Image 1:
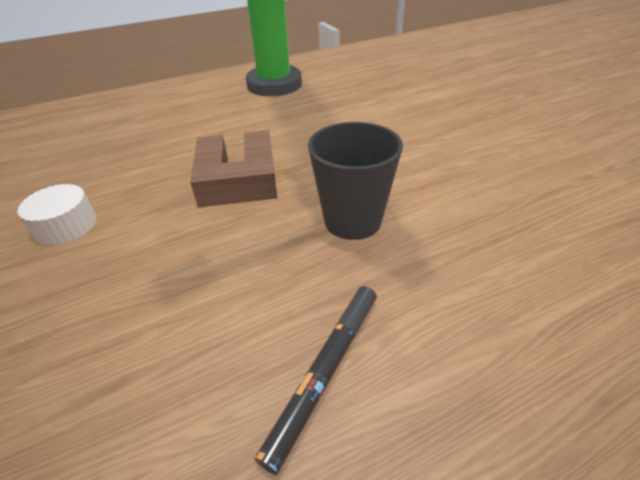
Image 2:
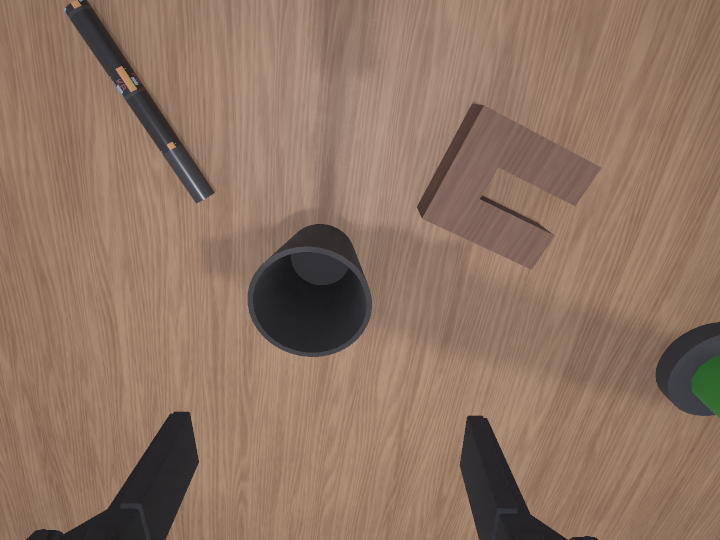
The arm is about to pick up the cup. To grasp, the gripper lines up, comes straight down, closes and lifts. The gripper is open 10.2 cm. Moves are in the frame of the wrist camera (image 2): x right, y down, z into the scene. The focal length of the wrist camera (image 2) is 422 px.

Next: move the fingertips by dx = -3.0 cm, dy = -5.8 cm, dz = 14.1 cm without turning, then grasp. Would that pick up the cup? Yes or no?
Yes

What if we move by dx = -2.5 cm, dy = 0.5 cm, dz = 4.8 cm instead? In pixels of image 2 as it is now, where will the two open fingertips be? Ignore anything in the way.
[182, 408] and [388, 411]

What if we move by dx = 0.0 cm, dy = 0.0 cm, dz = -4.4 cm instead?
[133, 500] and [501, 505]

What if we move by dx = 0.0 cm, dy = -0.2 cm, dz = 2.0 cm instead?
[213, 414] and [451, 417]

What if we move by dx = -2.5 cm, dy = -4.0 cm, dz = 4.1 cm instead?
[177, 320] and [390, 323]
